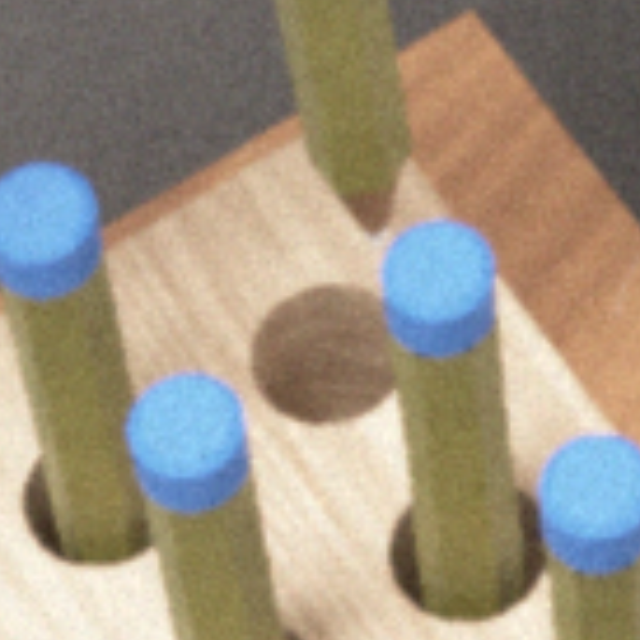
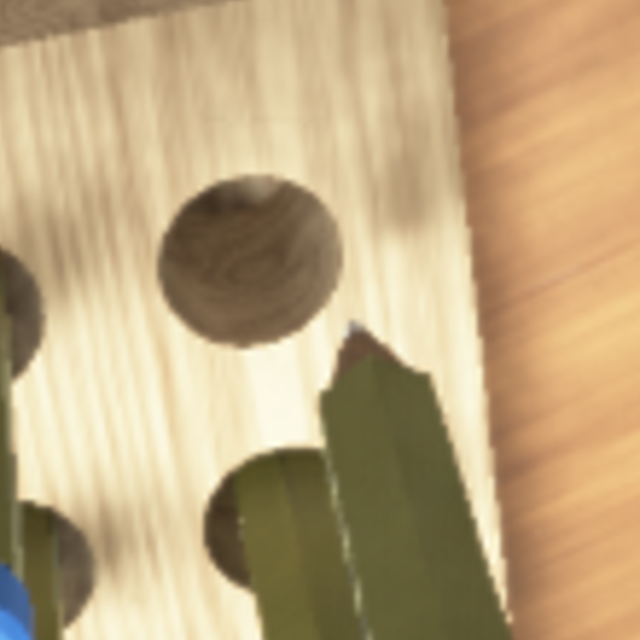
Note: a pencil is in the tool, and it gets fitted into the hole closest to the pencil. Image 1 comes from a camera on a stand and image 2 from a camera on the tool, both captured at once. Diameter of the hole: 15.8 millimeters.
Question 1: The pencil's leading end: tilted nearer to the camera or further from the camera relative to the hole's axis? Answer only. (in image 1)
Nearer
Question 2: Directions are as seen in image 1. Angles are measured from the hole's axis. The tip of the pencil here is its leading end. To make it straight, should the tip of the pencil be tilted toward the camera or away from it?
The tip should be tilted 1.7° away from the camera.
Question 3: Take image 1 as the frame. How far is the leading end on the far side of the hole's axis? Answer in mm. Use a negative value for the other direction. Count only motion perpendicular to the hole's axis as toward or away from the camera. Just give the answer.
2.8
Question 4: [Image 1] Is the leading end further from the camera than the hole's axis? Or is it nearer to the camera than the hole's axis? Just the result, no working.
Further
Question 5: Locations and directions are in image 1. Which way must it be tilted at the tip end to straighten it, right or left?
left
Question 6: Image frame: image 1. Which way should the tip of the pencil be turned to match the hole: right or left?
Left
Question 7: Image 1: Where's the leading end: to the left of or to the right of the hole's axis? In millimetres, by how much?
Right, 6.3 mm
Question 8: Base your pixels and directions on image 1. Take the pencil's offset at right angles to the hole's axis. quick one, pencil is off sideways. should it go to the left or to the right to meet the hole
to the left
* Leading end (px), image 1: x=378, y=244
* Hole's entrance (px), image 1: x=328, y=354
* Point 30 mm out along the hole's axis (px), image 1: x=306, y=206
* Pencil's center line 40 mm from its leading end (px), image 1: x=336, y=24
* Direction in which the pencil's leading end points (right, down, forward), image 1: [0.00, 0.66, 0.75]
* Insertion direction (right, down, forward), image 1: [-0.04, 0.65, 0.76]
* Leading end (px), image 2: x=353, y=324
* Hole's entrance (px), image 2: x=250, y=262
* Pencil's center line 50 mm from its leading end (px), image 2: x=432, y=625
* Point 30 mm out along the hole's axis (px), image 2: x=287, y=424
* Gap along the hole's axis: 15.2 mm
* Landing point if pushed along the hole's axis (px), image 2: x=331, y=247
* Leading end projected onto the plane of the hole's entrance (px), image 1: x=388, y=318
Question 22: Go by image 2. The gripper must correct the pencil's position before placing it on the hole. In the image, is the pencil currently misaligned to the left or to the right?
To the right
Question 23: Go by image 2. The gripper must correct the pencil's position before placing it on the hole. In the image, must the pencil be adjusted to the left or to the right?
To the left
